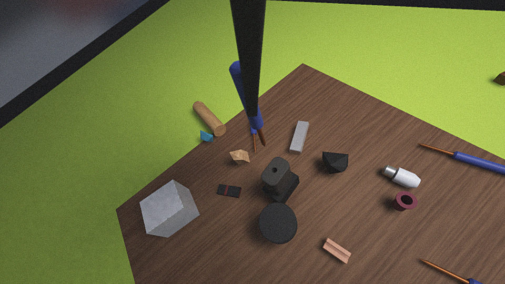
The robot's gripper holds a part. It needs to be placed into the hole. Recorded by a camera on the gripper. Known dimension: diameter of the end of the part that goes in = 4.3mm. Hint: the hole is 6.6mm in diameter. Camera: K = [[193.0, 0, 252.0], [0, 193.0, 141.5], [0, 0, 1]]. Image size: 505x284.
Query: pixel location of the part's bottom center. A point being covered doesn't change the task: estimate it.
(264, 146)
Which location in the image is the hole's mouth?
(274, 170)
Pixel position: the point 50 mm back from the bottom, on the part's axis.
(254, 116)
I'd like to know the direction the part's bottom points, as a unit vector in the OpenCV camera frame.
[0.21, 0.48, 0.85]
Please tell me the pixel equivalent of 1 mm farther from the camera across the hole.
0.8
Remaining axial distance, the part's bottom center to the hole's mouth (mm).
Can't tell exactly at this size: about 37 to 61 mm. A closer look would help.
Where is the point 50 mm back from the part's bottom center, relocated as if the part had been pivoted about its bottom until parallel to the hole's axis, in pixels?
(251, 114)
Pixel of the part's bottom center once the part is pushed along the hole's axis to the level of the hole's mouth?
(272, 164)
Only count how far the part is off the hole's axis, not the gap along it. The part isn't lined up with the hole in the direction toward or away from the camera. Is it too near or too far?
Too far
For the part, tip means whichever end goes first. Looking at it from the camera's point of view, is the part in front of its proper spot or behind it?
behind
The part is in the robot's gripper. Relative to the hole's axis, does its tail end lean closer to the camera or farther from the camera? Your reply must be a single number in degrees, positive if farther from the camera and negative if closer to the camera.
-3
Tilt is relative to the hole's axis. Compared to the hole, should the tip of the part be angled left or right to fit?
Right.
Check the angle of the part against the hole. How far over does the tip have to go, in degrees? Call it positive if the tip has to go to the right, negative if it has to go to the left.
+2°
